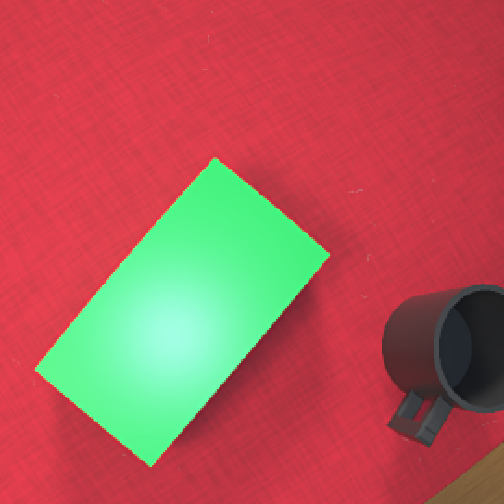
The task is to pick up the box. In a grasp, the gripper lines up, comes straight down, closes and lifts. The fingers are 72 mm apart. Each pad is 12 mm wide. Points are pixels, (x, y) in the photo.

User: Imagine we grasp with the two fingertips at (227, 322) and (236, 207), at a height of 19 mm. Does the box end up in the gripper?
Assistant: No
